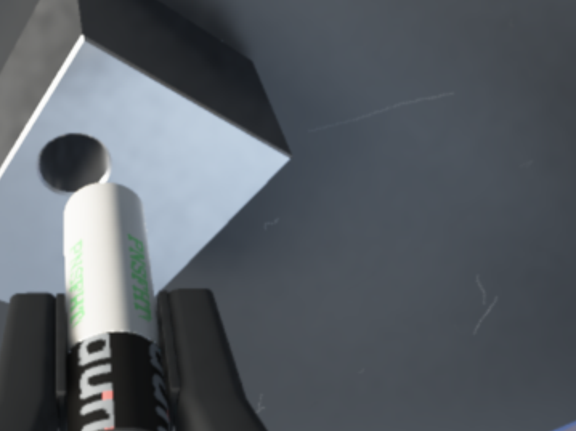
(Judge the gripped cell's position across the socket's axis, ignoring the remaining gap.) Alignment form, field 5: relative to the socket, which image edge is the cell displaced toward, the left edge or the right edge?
Right edge
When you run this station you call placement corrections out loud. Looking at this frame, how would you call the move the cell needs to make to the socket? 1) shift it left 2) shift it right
1
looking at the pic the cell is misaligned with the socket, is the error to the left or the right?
to the right
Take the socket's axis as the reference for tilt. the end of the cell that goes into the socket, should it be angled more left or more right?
left
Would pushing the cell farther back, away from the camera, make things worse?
No
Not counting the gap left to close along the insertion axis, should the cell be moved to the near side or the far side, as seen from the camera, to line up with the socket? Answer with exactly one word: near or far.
far
